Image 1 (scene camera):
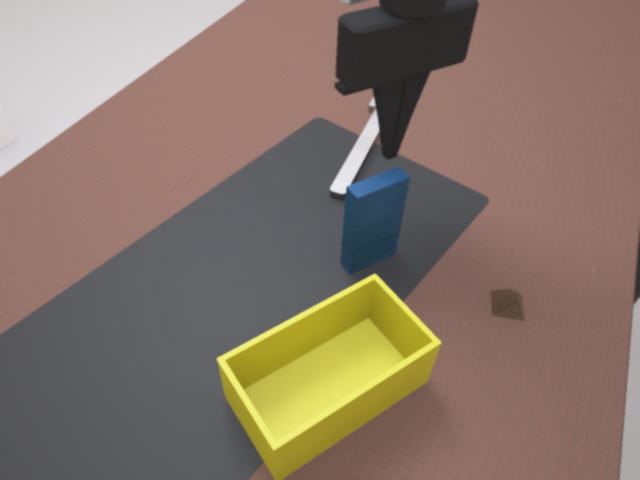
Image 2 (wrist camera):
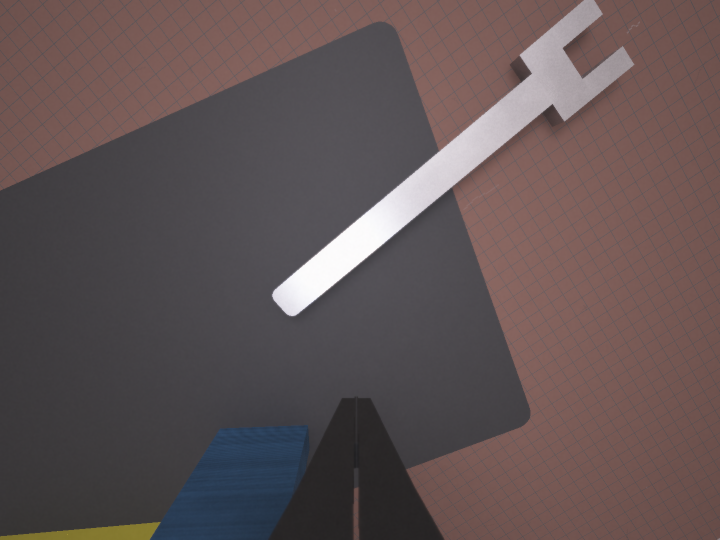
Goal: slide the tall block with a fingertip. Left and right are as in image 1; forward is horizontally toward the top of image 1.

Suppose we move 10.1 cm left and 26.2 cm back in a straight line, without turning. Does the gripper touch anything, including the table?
Yes.
